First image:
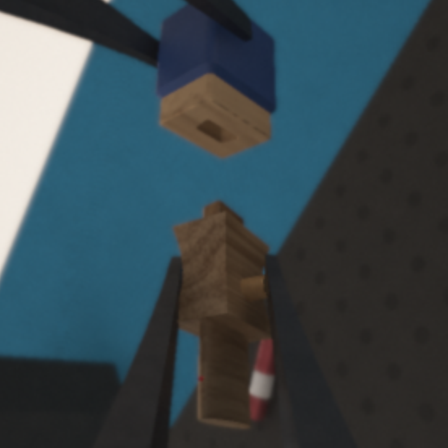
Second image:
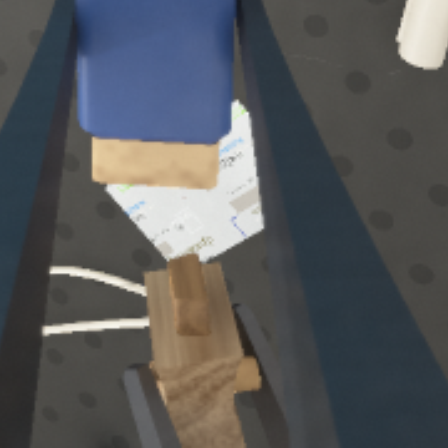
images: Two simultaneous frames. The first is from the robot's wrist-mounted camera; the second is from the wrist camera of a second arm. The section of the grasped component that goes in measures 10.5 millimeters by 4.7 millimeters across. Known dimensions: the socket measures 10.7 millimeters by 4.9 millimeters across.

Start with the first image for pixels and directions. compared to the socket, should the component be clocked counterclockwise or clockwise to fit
counterclockwise
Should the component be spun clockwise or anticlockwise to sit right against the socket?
anticlockwise
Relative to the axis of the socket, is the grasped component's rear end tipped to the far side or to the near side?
near side
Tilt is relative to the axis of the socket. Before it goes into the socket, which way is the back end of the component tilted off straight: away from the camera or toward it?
The back end is tilted 5° toward the camera.
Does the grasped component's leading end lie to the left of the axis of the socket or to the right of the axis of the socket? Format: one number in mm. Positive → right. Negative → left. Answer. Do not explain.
2
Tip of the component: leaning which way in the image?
Left
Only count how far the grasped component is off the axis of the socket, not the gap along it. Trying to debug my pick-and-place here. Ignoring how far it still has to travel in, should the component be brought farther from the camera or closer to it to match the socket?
Farther
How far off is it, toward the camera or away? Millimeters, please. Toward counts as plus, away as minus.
+4 mm
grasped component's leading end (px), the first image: [223, 212]
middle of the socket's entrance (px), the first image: [216, 132]
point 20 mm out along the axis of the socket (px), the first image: [214, 213]
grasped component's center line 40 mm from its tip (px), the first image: [225, 421]
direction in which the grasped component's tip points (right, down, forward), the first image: [-0.02, -0.86, 0.50]
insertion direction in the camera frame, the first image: [0.01, -0.91, 0.42]
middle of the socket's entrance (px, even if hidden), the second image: [161, 138]
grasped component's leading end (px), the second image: [187, 276]
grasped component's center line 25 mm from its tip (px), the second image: [198, 422]
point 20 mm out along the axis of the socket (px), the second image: [161, 260]
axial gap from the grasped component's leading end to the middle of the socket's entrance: 21 mm
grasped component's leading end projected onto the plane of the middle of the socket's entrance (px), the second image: [188, 146]
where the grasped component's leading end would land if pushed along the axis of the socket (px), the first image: [224, 124]
